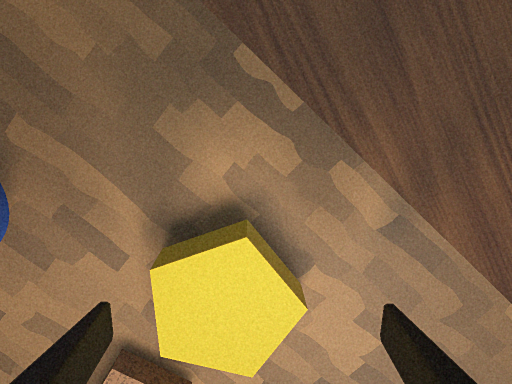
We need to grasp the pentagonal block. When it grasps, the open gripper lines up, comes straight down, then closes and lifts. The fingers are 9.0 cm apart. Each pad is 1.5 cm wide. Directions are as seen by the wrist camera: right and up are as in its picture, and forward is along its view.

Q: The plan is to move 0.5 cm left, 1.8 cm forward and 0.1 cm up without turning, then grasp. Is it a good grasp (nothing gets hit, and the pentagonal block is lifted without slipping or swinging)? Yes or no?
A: Yes

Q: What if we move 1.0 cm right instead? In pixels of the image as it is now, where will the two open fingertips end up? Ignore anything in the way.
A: (140, 318) and (410, 320)
